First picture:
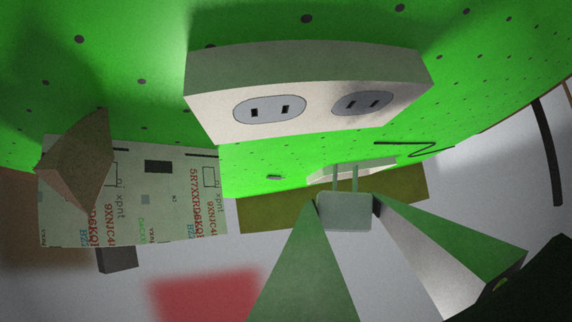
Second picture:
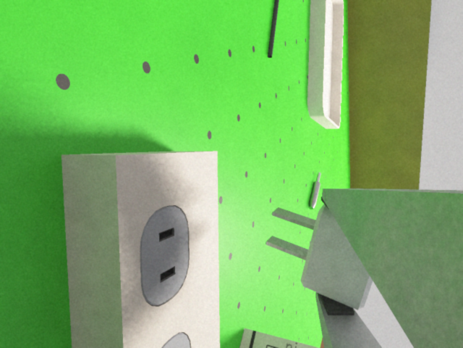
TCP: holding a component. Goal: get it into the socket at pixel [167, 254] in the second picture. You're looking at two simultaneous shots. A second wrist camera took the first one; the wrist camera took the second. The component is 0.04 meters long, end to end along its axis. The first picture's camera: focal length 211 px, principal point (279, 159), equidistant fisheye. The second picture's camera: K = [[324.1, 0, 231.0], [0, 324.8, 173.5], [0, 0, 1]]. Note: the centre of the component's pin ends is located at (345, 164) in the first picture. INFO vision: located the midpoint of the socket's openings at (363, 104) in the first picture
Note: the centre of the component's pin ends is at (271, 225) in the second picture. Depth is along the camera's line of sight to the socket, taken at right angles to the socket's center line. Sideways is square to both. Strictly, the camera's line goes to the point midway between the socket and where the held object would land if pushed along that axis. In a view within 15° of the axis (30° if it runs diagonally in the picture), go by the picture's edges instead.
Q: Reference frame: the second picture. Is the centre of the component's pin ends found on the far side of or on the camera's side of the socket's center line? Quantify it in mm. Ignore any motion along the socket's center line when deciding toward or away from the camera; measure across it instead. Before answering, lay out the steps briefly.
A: The second picture: tip at (271, 225), socket at (167, 254)
The first picture: tip at (345, 164), socket at (363, 104)
Let g be the gap along the axis, d the offset away from the second picture's camera, and s the offset downward in the second picture
s ≈ -14.4 mm
In the second picture it looks 37.4 mm out along the axis: 0.81 g + 0.58 d + 0.05 s = 37.4
In the first picture it looks -20.5 mm across the axis (right is positive): -0.78 d - 0.62 s = -20.5
Solving: g = 20.0 mm, d = 37.7 mm
Final answer: Far side, 37.7 mm

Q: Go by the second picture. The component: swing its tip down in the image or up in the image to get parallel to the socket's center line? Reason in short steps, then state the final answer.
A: Tip at (271, 225)
30 mm back along its center line: (348, 253)
If it were straight, that would be at (351, 234)
The difference has a component of 19.9 px down in the image
At about 2.86 px/mm, that's 19.9 / 2.86 = 7.0 mm
Its rear end leans asin(7.0 / 30) = 13° that way, so its tip points up in the image
Final answer: Down

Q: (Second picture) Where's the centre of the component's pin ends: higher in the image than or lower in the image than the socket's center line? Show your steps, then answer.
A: Tip at (271, 225), socket at (167, 254)
Gap along the axis ≈ 19.9 mm
Pushed straight in, it lands at (226, 220)
Its miss has a component of 40.1 px up in the image
Scale that way ≈ 2.78 px/mm
Offset = 40.1 / 2.78 = 14.4 mm
Final answer: Higher

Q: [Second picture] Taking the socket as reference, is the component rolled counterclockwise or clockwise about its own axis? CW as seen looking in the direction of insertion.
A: Counterclockwise

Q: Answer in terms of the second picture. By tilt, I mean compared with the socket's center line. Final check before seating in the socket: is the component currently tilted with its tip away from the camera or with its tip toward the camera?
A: It is tilted with its tip 4° toward the camera.

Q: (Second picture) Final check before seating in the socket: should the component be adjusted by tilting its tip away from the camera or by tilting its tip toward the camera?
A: It should be adjusted by tilting its tip 4° away from the camera.

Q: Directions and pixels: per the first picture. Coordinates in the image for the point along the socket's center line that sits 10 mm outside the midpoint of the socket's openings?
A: (369, 124)

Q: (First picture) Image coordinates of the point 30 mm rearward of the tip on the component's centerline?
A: (343, 214)

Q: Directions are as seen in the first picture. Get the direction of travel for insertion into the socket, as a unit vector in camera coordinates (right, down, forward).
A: [-0.15, -0.96, 0.23]

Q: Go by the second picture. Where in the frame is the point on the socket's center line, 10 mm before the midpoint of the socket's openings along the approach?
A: (194, 259)

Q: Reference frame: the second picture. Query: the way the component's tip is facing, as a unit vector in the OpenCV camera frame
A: [-0.87, -0.27, 0.41]

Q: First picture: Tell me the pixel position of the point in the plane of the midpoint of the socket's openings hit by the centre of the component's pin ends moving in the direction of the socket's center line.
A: (338, 134)

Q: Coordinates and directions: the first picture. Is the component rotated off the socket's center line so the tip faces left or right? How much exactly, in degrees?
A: Right, 12 deg

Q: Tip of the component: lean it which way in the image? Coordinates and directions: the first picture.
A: Left
